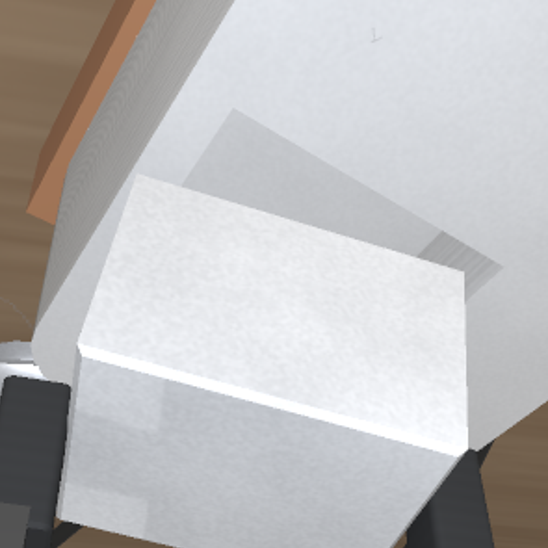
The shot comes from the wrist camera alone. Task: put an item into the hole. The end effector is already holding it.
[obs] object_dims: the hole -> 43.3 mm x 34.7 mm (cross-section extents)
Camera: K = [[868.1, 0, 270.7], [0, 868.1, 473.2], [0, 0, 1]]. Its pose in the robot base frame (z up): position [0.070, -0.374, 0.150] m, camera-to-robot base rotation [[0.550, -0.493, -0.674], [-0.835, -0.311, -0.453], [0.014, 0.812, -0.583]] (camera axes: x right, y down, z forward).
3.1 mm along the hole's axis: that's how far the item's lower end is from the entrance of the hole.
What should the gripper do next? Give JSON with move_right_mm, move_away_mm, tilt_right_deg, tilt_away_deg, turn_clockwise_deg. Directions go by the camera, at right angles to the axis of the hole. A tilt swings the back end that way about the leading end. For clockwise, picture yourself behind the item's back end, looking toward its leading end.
{"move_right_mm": 4.5, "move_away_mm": -2.8, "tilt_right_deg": 7, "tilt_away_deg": 1, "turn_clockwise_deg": 18}
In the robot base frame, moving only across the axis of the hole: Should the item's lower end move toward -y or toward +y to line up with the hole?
-y
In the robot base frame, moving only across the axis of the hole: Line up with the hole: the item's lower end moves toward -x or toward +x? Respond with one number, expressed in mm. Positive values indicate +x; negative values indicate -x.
5
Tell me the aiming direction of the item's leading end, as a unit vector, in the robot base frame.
[0.06, -0.12, -0.99]
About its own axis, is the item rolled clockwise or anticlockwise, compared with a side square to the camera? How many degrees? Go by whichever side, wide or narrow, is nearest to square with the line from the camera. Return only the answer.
Clockwise, 8 degrees
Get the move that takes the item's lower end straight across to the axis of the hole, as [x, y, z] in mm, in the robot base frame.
[4.9, -2.0, 0.0]
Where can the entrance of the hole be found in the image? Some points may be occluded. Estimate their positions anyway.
x=301, y=283
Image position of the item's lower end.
x=270, y=315
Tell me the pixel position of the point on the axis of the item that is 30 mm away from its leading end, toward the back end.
x=240, y=488
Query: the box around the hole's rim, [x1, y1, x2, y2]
[104, 107, 504, 405]
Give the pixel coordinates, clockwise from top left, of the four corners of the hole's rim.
x=233, y=107, x=504, y=267, x=348, y=405, x=104, y=299
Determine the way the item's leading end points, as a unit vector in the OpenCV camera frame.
[0.12, -0.80, 0.59]
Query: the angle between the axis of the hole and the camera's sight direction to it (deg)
42 degrees
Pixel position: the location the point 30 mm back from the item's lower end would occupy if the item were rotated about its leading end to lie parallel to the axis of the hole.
x=273, y=492
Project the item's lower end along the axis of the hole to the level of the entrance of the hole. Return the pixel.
x=270, y=299
